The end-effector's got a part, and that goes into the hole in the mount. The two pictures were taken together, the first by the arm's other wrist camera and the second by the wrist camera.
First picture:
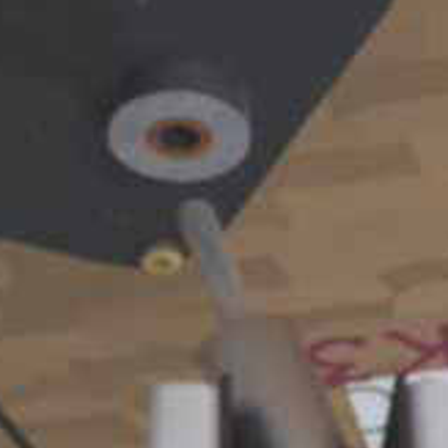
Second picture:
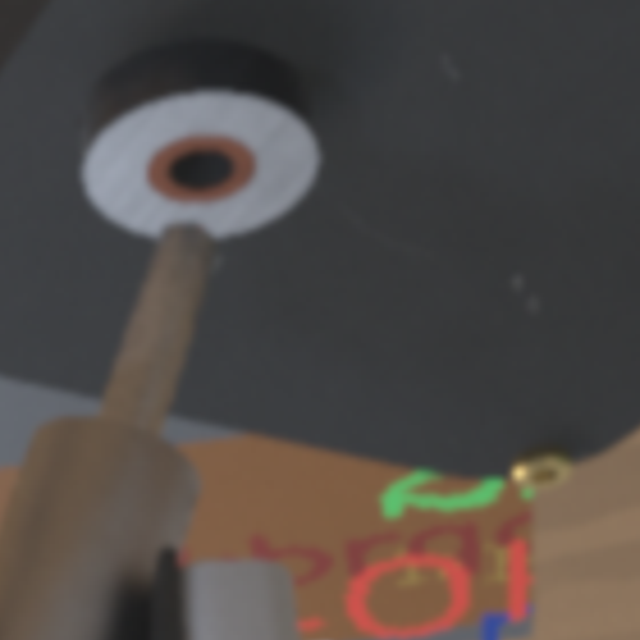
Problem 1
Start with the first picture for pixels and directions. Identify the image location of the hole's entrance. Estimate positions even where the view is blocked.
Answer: (179, 138)
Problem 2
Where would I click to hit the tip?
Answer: (192, 208)
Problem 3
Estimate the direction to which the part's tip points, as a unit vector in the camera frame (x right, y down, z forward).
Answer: [-0.33, -0.69, 0.64]
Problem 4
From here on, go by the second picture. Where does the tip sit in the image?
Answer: (191, 234)
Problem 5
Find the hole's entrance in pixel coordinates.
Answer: (201, 169)
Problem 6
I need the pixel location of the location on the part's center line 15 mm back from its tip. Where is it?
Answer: (129, 425)
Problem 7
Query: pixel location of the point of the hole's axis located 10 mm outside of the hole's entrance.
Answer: (214, 290)
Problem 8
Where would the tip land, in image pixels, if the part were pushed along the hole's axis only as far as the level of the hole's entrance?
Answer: (182, 143)
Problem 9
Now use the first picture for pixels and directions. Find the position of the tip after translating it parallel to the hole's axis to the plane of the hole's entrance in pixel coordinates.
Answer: (194, 153)
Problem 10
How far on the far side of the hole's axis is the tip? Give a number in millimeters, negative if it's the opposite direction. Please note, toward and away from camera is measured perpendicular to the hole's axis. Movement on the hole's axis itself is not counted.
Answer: 2.7
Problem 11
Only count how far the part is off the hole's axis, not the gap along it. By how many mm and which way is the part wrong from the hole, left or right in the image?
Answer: 1.7 mm right
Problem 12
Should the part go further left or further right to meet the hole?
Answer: left
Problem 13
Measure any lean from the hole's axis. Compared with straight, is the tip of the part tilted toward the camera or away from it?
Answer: The tip is tilted 2° away from the camera.
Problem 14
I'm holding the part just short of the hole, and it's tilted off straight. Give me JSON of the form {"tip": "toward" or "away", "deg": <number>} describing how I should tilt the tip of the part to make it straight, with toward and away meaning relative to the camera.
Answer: {"tip": "toward", "deg": 2}
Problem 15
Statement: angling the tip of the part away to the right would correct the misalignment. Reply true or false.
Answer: true
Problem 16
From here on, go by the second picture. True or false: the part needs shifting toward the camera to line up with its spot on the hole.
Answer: False
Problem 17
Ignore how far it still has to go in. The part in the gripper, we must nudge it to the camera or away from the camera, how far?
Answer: Away from the camera, 3.0 mm.
